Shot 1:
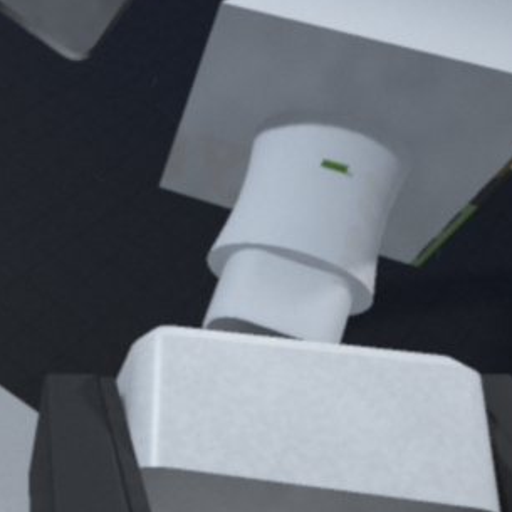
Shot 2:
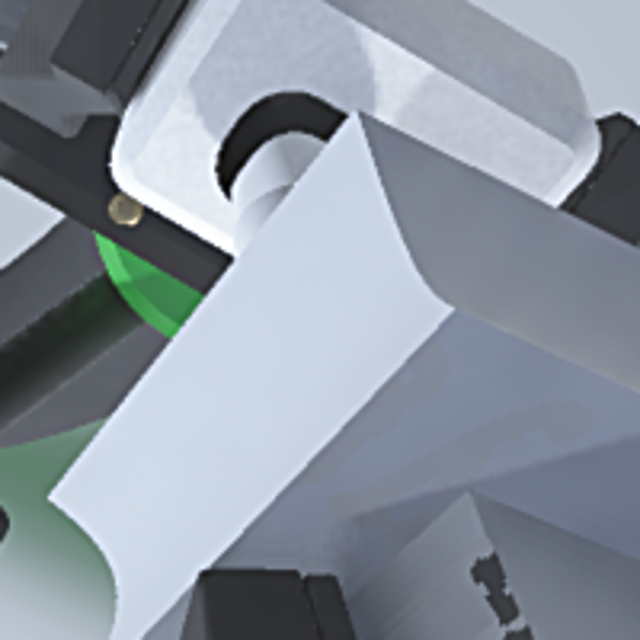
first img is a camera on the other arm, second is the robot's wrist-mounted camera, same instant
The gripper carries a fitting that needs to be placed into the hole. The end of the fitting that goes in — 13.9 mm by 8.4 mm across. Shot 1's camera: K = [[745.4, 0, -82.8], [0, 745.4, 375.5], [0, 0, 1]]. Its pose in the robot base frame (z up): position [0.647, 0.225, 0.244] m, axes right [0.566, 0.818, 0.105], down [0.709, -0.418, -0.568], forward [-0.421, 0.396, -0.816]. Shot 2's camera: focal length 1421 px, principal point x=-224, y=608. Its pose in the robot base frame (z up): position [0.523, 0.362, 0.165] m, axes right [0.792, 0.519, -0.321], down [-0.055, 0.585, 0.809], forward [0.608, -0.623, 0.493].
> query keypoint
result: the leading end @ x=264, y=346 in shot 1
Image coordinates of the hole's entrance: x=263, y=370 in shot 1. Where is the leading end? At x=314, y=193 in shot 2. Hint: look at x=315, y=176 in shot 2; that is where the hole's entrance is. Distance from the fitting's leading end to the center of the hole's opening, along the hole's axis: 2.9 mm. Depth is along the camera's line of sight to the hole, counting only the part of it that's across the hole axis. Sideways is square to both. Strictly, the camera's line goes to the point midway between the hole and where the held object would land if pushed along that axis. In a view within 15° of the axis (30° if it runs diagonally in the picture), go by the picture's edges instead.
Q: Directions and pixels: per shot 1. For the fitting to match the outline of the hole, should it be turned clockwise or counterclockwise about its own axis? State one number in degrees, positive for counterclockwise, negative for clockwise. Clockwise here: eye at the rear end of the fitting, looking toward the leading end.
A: 1.1
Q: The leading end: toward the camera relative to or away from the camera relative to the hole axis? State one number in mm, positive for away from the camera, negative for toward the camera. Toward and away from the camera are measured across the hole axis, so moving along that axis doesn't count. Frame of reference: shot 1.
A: -0.2
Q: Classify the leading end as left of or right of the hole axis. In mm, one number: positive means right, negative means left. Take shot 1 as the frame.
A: 0.2
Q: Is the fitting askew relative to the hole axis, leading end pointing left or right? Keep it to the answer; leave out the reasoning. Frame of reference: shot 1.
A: Left
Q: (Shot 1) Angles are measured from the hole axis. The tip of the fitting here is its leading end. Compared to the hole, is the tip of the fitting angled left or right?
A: Left.
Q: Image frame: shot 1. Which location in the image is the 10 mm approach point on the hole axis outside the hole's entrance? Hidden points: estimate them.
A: x=261, y=293
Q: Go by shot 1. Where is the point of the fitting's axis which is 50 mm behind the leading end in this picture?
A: x=367, y=39
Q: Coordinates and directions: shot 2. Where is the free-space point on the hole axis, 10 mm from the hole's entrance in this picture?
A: x=314, y=225
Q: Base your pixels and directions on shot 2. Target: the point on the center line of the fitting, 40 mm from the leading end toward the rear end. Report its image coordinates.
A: x=453, y=524
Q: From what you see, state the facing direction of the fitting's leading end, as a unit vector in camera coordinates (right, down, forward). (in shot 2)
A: [0.04, -0.72, 0.69]
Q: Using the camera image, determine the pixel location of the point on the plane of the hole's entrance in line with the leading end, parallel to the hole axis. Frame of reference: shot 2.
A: x=315, y=180
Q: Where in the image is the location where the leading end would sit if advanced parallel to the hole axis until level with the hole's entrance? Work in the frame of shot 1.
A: x=265, y=369
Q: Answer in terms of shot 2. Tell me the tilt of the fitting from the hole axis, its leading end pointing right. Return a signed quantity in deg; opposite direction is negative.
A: -12.9
